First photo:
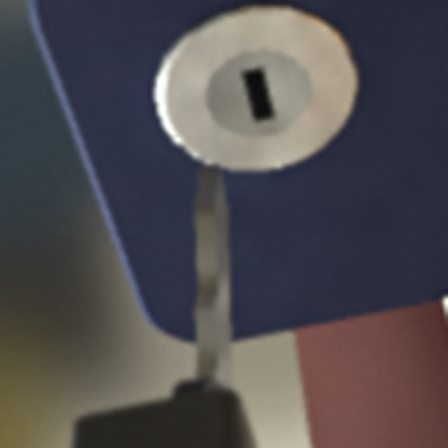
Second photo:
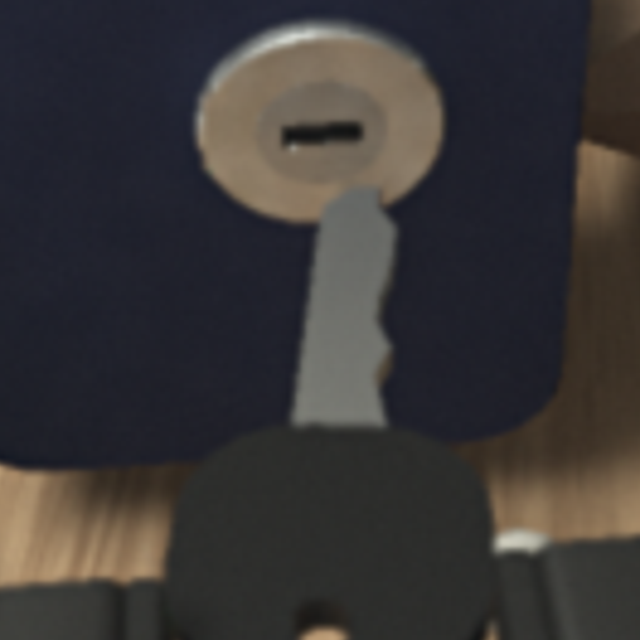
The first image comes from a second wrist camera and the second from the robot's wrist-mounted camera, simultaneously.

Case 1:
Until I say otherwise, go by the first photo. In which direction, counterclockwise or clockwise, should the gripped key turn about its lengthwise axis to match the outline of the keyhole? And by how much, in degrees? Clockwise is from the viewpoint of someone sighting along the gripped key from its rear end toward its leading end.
clockwise, 1°
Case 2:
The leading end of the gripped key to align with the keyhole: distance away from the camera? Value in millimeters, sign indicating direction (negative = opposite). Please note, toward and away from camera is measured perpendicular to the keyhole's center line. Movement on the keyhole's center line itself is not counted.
2.6
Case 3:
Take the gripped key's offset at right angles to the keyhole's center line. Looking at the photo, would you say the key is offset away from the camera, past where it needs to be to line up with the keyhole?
No
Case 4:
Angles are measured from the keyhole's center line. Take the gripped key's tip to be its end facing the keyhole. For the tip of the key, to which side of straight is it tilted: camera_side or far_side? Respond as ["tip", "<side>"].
["tip", "camera_side"]
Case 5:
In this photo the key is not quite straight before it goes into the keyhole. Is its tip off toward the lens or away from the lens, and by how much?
Toward the lens, 9°
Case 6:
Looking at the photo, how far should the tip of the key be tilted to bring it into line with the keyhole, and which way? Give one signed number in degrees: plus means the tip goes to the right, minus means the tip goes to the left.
-5°
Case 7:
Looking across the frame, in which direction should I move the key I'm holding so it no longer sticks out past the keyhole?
To the right.
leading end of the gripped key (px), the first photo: x=210, y=172
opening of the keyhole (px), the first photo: x=258, y=94
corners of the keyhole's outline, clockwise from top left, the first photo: x=240, y=71, x=263, y=66, x=275, y=117, x=253, y=122
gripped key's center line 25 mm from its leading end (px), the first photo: x=212, y=357
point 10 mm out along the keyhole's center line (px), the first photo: x=266, y=142
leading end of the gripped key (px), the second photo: x=367, y=195
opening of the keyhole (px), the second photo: x=321, y=133
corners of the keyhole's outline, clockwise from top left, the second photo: x=280, y=125, x=362, y=119, x=362, y=141, x=281, y=147
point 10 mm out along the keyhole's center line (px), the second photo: x=328, y=199
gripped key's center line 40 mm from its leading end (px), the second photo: x=333, y=538
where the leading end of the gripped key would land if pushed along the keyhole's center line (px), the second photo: x=351, y=78
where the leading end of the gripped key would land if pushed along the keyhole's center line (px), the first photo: x=200, y=86
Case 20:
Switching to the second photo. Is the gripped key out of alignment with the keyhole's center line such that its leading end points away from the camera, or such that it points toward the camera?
away
